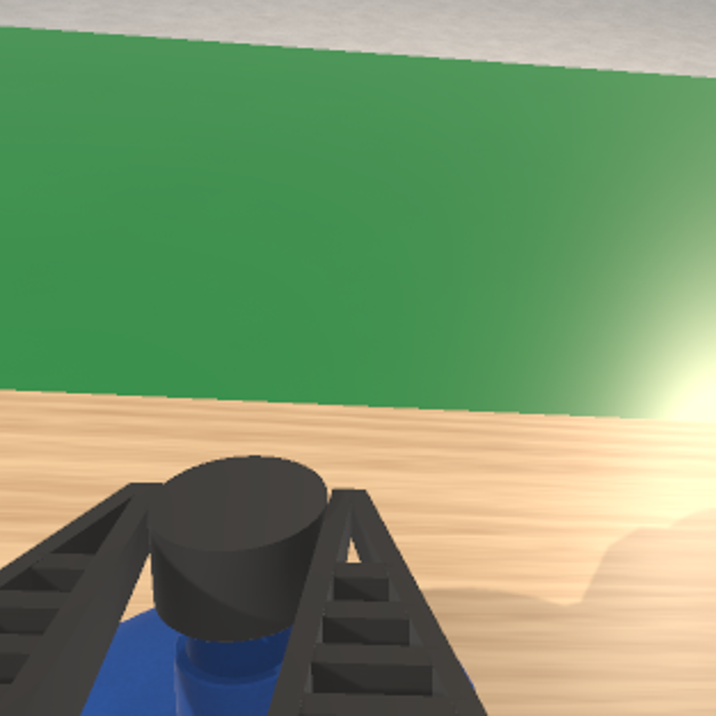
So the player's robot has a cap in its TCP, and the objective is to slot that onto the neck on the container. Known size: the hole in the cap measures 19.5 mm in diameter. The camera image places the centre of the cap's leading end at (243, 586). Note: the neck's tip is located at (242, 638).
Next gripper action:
It's lined up and straight, so slide it straight on.
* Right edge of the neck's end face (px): (310, 630)
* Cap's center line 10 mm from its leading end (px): (239, 519)
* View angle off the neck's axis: 52°
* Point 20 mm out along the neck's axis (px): (238, 507)
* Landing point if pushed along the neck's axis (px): (244, 637)
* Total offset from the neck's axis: 0 mm
